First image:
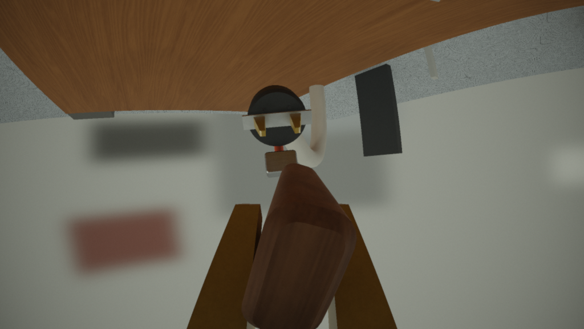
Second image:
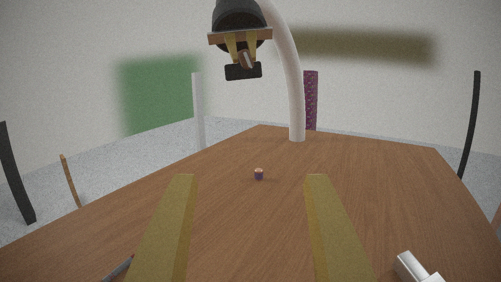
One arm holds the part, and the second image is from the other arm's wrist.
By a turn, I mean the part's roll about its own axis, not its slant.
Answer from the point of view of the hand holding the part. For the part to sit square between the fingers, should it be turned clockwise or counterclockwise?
Counterclockwise

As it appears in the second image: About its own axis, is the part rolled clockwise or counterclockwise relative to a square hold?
Counterclockwise

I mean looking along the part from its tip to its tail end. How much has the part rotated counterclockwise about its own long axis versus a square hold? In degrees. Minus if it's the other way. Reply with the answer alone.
+16
